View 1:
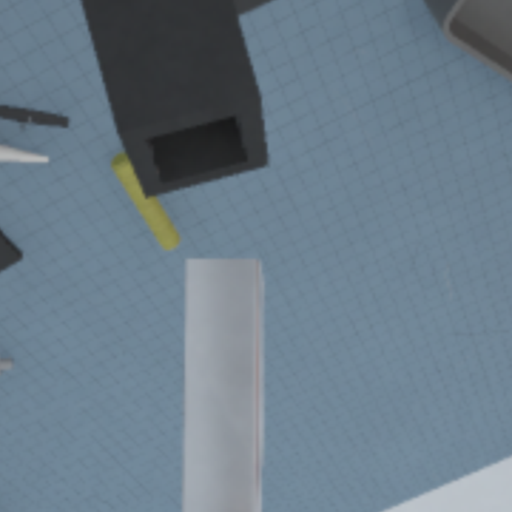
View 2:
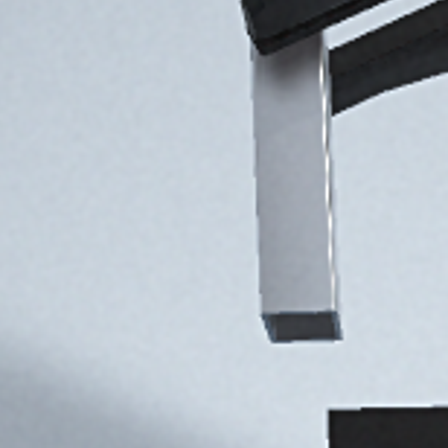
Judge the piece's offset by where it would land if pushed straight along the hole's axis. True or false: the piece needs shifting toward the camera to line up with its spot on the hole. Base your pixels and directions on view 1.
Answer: True
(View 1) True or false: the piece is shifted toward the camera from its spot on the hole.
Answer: False
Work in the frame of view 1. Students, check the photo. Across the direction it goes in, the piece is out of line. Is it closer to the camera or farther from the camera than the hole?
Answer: Farther
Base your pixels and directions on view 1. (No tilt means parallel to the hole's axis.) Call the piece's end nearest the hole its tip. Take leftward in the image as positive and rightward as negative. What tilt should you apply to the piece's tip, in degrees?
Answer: 16°
